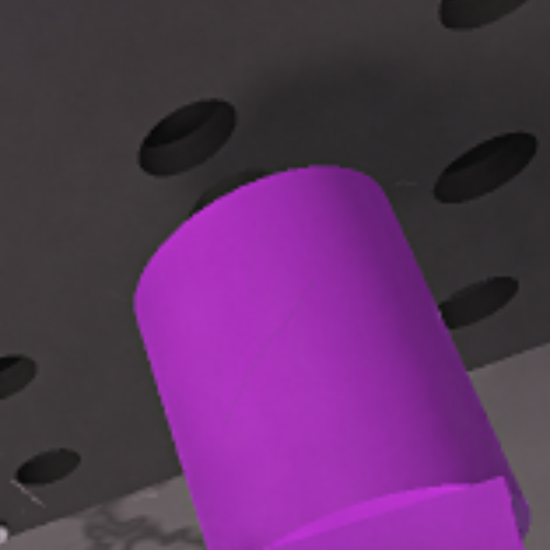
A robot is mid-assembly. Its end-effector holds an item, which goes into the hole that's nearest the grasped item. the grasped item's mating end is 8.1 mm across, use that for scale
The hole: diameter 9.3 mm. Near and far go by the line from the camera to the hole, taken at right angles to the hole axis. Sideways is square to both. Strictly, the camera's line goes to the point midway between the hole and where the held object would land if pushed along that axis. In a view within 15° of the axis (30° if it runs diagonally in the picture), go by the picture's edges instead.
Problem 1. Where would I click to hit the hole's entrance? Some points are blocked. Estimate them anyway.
[186, 139]
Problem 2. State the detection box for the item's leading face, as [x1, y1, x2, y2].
[190, 169, 277, 236]
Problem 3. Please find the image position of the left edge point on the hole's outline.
[139, 165]
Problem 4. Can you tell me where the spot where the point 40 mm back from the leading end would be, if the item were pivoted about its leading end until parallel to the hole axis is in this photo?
[359, 544]
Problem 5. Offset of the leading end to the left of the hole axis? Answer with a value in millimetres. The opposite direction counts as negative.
-1.8
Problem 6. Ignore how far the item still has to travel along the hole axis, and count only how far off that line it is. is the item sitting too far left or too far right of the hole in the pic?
too far right
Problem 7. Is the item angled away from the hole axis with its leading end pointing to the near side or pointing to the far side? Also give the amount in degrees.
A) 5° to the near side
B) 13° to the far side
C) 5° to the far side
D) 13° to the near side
C
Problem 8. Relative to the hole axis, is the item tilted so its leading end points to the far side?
Yes
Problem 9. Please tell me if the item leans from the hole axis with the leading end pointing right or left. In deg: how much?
0°
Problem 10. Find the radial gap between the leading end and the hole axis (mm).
1.8 mm
